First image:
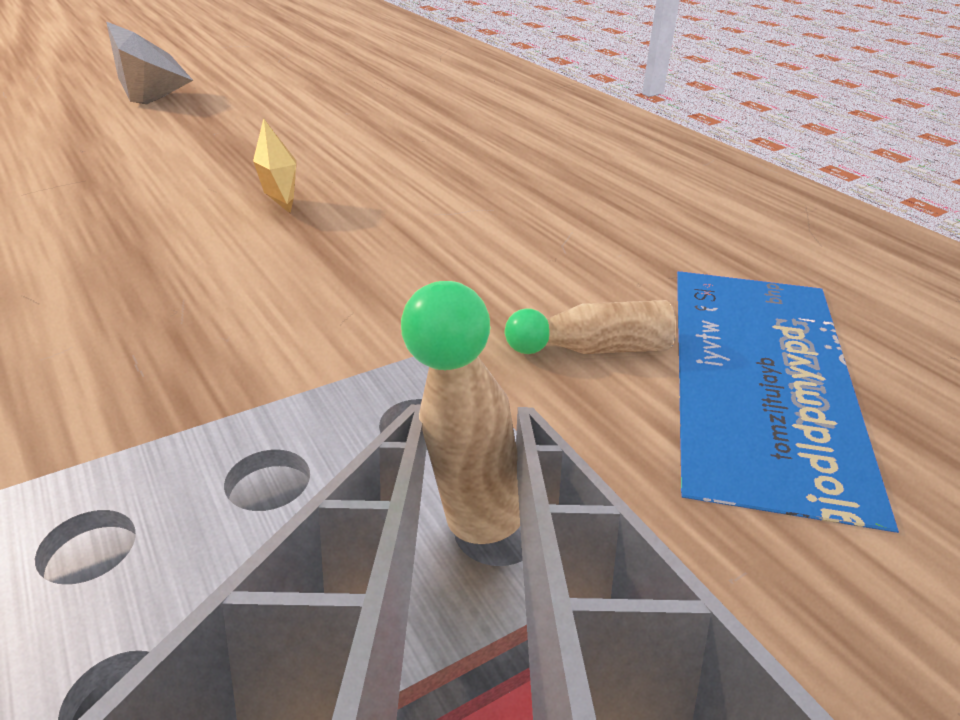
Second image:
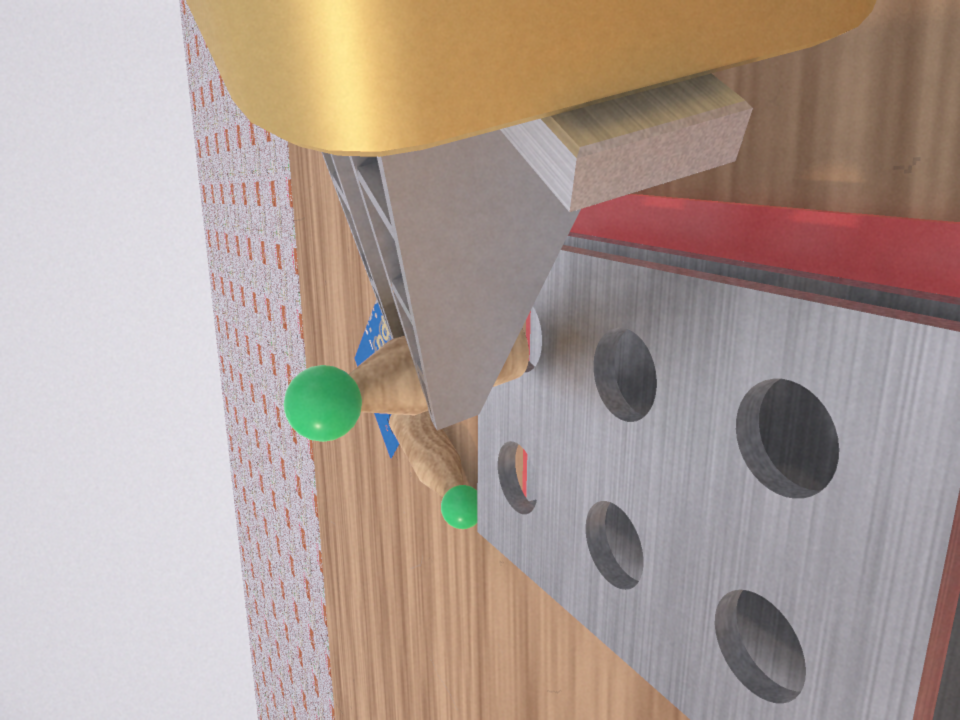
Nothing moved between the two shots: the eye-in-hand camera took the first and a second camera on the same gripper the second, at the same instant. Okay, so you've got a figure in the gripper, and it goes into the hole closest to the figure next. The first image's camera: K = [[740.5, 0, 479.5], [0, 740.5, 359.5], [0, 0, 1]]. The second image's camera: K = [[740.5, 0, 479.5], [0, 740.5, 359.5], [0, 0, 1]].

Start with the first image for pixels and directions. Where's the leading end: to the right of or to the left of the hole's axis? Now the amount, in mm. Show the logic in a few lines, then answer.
Leading end at (486, 512), hole at (497, 529)
Gap along the axis ≈ 4.8 mm
Pushed straight in, it lands at (485, 528)
Its miss has a component of 12.1 px left
Scale that way ≈ 4.92 px/mm
Offset = 12.1 / 4.92 = 2.5 mm
Answer: 2.5 mm left

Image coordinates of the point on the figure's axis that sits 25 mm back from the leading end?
(466, 420)

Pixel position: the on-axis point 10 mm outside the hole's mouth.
(499, 495)

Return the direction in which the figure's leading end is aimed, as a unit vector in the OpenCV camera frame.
[0.15, 0.79, 0.60]

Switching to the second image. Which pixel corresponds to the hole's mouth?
(519, 333)

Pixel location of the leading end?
(506, 344)

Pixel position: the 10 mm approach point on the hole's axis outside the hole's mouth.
(482, 339)

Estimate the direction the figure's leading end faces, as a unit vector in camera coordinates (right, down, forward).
[0.78, -0.26, 0.57]

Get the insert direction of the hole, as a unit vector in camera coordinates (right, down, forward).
[0.87, -0.14, 0.48]

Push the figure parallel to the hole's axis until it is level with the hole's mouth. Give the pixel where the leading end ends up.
(524, 341)
